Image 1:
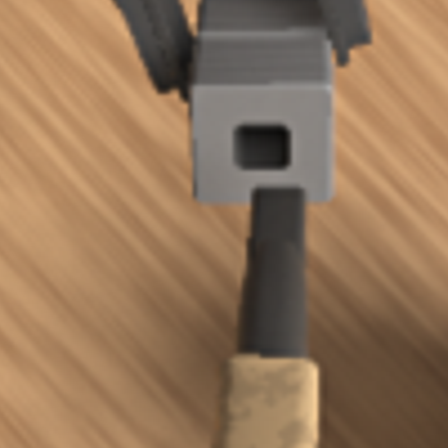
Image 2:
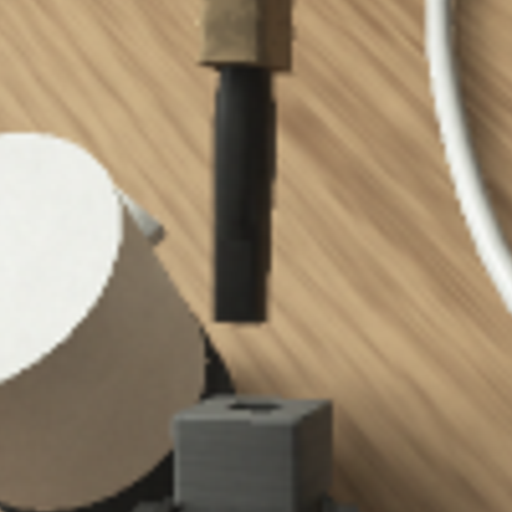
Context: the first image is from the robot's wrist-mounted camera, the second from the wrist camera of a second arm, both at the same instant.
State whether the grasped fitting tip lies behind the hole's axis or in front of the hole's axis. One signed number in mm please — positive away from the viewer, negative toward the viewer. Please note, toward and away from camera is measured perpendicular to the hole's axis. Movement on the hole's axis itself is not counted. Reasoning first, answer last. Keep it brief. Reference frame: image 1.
Image 1: tip at (279, 206), hole at (262, 147)
Image 2: tip at (240, 322), hole at (254, 406)
Let g be the gap along the axis, d the offset away from image 1's camera, and s the offset to the right in image 1
s ≈ 1.9 mm
In image 1 it looks 6.1 mm out along the axis: 0.55 g + 0.83 d - 0.01 s = 6.1
In image 2 it looks 9.9 mm out along the axis: 0.99 g + 0.14 d + 0.05 s = 9.9
Solving: g = 9.8 mm, d = 0.9 mm
=> 0.9
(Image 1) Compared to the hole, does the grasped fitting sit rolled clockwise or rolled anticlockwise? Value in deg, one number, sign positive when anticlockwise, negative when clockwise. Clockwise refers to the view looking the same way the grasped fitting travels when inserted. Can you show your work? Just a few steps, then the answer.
Across its tip, its midline runs from (251, 206) to (307, 207)
Matched to the hole, that would run from (251, 206) to (307, 207)
So it's rolled about 0°
=> 0
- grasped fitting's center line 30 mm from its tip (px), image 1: (268, 416)
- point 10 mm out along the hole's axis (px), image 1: (260, 201)
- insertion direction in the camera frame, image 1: [-0.03, -0.60, 0.80]
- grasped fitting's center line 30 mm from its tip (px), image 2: (246, 57)
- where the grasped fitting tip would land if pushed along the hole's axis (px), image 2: (241, 405)
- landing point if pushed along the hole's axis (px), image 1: (279, 154)
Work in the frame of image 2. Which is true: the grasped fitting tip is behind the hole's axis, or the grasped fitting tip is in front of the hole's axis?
behind
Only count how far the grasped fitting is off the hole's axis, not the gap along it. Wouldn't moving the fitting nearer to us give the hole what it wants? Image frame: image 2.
Yes
